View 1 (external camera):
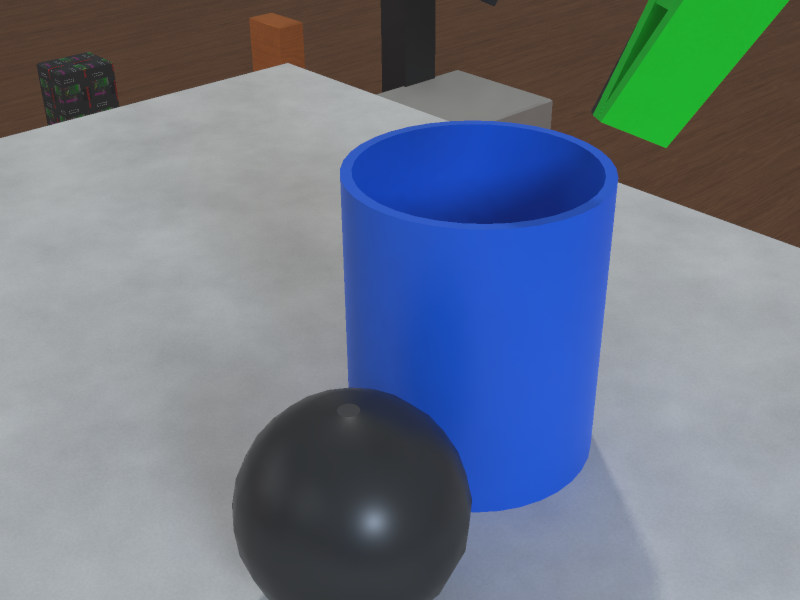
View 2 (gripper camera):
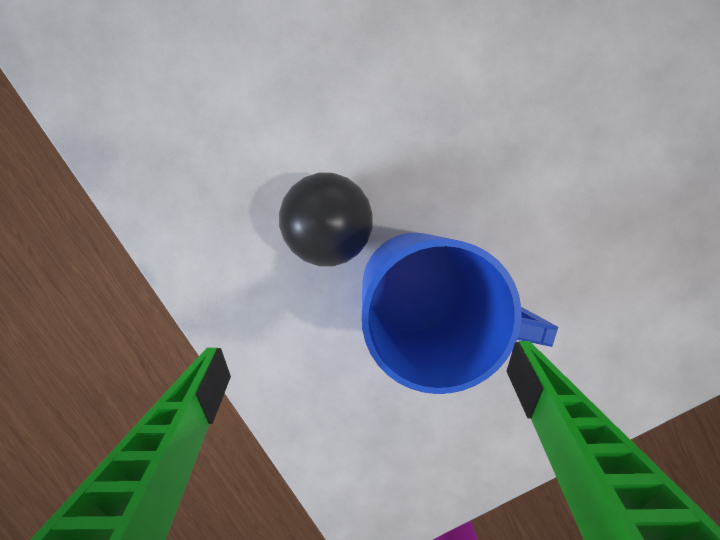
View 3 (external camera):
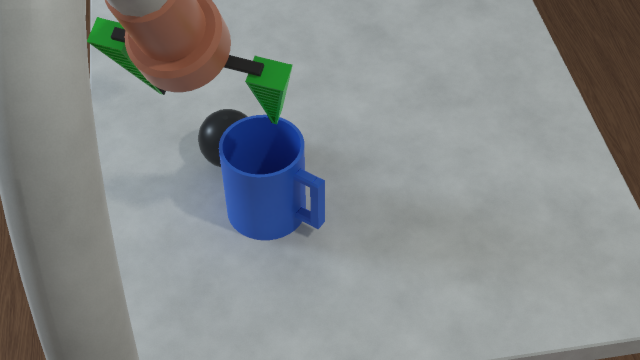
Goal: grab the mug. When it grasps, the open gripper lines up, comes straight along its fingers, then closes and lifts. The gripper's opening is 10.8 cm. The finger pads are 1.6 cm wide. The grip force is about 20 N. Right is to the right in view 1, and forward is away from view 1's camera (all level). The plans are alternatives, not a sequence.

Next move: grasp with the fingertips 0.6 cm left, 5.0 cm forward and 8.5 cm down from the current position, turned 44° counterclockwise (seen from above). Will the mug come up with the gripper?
Yes.

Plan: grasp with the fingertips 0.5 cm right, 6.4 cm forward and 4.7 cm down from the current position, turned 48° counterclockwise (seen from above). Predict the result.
It slips out as the fingers close.

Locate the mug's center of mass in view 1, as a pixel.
(471, 318)

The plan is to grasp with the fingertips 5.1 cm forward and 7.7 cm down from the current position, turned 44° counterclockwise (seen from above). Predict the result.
It's held firmly, and lifts cleanly.

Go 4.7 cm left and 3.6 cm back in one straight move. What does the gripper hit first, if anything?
Nothing

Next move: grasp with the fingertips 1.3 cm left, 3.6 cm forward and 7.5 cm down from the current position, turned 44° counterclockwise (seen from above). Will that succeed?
Yes.

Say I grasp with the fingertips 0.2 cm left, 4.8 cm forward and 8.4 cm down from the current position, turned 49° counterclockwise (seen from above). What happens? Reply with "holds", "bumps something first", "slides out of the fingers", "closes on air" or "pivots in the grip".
holds

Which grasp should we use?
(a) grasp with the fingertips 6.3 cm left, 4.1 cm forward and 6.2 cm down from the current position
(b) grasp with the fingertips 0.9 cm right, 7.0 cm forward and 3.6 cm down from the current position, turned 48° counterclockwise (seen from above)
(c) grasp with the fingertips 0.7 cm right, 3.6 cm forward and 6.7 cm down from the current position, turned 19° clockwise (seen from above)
(c)

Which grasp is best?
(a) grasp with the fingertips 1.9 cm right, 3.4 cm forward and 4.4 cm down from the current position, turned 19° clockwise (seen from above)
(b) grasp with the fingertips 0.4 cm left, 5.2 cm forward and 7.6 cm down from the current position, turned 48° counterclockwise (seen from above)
(b)
